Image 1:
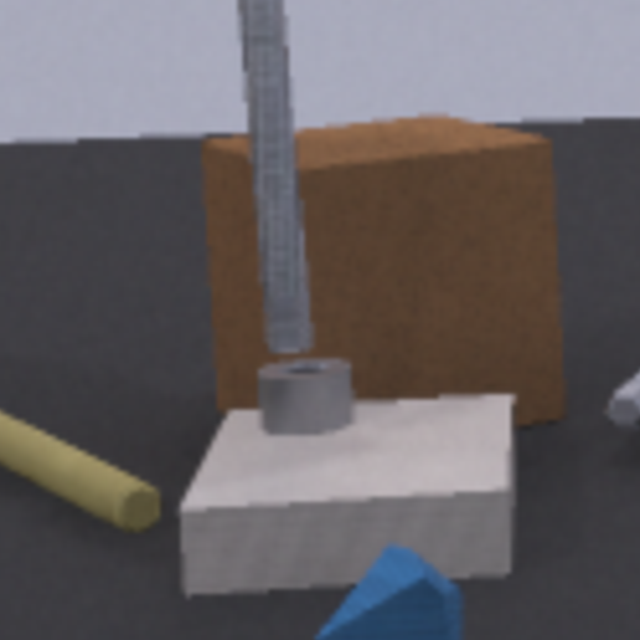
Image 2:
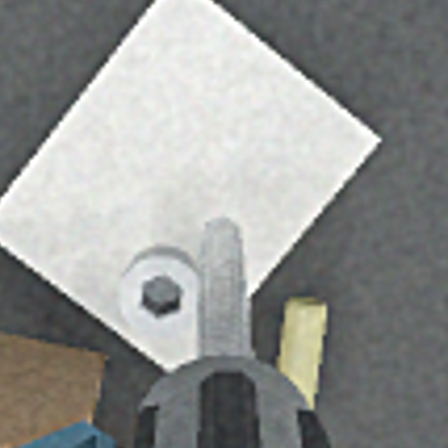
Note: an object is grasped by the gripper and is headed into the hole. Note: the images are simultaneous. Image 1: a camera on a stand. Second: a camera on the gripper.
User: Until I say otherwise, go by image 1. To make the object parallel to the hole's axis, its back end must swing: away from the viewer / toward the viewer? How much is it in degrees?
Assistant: 4 deg toward
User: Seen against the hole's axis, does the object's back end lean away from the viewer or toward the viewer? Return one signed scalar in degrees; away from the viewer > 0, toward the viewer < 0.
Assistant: +4
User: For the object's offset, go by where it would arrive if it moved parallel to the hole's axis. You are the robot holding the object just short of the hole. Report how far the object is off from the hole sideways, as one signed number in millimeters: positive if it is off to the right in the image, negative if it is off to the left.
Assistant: -2.2 mm
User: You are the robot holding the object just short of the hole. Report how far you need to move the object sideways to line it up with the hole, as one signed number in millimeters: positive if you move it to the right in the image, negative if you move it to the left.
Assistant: +2.2 mm
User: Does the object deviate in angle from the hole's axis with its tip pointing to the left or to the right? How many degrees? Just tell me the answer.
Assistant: 1 deg right
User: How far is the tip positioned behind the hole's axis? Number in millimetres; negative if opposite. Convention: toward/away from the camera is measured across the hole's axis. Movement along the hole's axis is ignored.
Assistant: -18.6
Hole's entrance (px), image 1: (304, 368)
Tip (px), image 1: (290, 350)
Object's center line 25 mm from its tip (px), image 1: (278, 209)
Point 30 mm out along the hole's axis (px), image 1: (294, 206)
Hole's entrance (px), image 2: (161, 297)
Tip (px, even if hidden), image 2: (221, 234)
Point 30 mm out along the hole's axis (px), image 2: (154, 344)
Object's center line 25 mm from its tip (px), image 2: (222, 274)
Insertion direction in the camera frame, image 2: [-0.01, -0.19, 0.98]
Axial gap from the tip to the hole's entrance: 7.6 mm
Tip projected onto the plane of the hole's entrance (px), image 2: (220, 226)
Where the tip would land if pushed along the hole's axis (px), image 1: (293, 393)
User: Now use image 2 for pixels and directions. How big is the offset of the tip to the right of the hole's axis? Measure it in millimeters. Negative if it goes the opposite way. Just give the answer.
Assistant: +11.8
